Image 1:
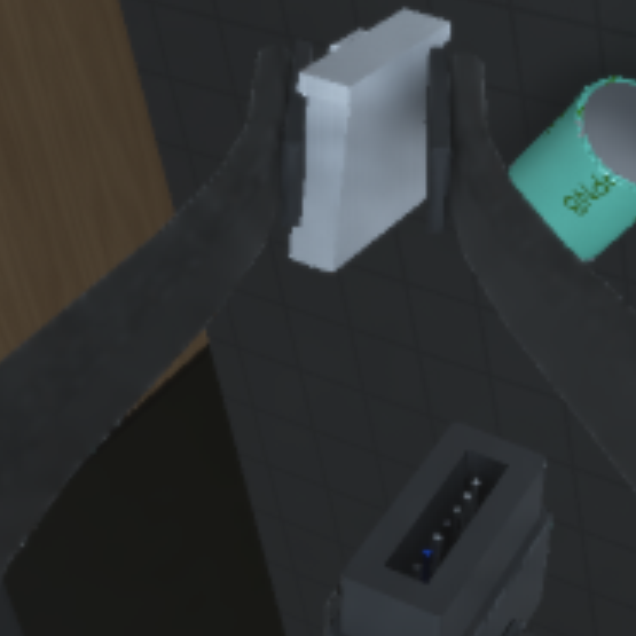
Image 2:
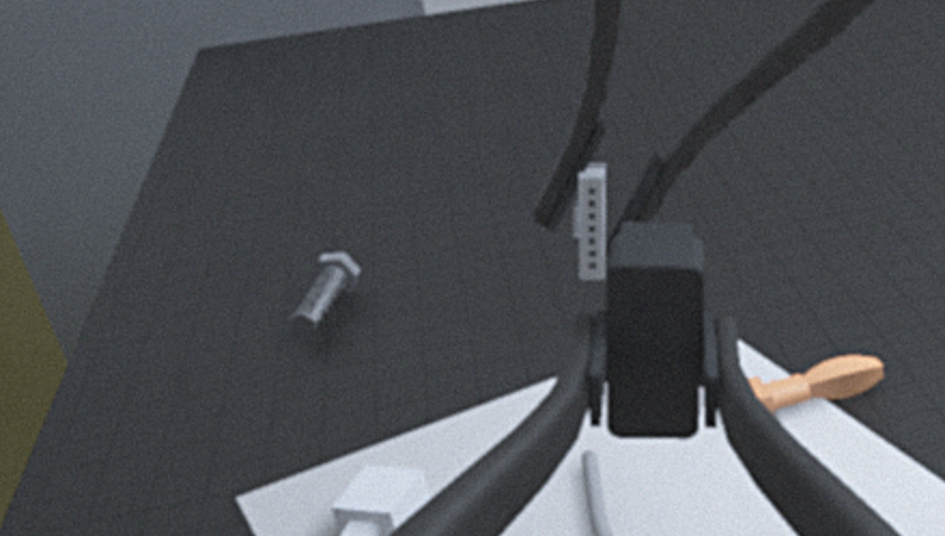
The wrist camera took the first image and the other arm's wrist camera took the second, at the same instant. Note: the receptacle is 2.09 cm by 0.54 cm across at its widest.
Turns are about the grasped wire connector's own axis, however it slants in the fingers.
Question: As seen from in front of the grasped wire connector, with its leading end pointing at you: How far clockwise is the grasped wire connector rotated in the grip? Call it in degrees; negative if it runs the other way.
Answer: -27
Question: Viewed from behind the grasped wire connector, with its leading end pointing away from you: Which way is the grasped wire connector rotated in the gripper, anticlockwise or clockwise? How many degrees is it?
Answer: clockwise, 27°
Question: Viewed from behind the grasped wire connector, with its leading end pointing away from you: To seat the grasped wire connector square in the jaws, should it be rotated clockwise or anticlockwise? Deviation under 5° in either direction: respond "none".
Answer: anticlockwise
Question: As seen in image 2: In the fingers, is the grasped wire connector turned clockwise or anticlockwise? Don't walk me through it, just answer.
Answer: anticlockwise
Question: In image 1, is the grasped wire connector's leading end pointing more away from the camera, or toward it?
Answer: away
